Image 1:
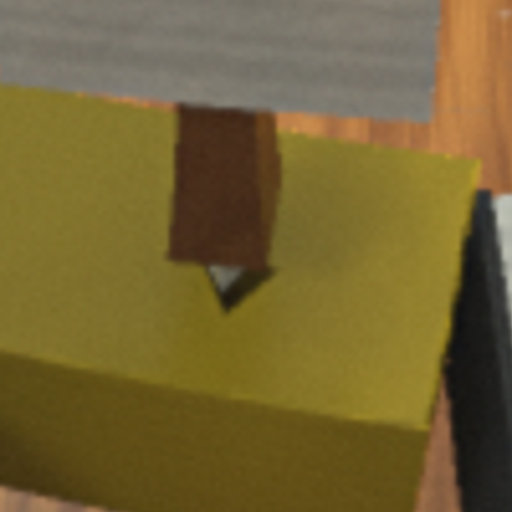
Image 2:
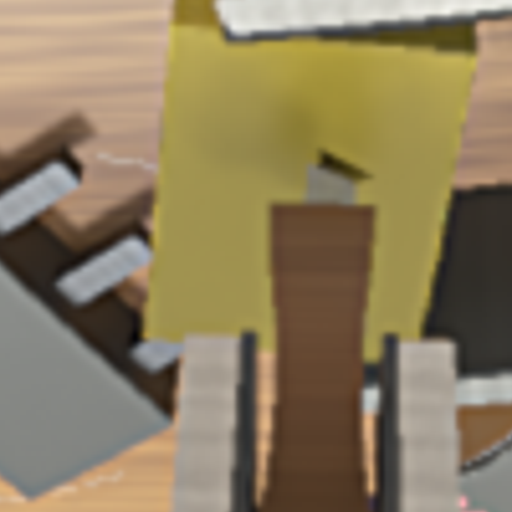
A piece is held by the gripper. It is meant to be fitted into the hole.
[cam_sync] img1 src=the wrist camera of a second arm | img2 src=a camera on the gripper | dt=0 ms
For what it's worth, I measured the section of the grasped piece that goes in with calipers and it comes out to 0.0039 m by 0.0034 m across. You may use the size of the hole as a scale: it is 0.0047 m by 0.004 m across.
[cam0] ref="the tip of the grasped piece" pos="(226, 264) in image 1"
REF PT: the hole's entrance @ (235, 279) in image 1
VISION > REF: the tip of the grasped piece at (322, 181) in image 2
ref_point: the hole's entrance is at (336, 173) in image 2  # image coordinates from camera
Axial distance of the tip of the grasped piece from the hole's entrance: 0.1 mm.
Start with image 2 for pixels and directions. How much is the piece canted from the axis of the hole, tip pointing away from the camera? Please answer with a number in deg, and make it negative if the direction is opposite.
-2
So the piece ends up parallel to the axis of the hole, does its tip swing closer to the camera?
No
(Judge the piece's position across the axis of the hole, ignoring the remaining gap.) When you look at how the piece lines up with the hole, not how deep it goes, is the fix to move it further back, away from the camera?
No
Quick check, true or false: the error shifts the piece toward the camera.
False
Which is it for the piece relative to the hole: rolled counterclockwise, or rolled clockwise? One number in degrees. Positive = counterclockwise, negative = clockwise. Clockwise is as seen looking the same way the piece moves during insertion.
5
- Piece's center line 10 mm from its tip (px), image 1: (224, 156)
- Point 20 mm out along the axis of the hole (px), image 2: (329, 394)
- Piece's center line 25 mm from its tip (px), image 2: (316, 470)
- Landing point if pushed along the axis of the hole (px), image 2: (323, 179)
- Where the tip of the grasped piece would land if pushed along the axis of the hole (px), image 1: (226, 266)
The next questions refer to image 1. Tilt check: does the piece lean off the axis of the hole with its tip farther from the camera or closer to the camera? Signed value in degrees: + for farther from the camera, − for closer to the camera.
0
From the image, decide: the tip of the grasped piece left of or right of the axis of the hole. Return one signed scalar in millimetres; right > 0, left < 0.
-1
